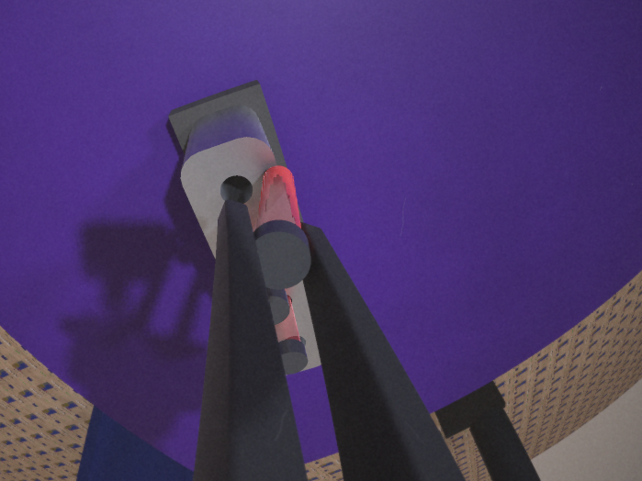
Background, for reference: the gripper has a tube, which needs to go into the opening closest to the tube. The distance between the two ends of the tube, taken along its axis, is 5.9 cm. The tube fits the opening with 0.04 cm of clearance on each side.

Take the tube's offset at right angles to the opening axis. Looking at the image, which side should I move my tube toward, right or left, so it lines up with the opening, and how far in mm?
Left, 14.7 mm
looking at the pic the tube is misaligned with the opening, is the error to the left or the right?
to the right
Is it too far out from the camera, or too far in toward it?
Too far in toward the camera, 1.8 mm.
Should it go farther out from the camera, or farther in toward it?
Farther out from the camera, 1.8 mm.
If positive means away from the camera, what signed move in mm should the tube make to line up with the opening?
+1.8 mm
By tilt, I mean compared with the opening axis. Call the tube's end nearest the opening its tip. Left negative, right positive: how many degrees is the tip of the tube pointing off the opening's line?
6°
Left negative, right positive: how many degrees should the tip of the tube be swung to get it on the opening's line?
-6°
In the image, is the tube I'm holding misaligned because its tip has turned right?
Yes
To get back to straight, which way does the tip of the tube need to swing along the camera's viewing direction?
Toward the camera
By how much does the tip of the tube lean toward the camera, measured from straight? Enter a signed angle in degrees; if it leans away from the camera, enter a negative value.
-9°
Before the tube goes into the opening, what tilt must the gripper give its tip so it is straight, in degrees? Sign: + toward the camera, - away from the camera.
+9°
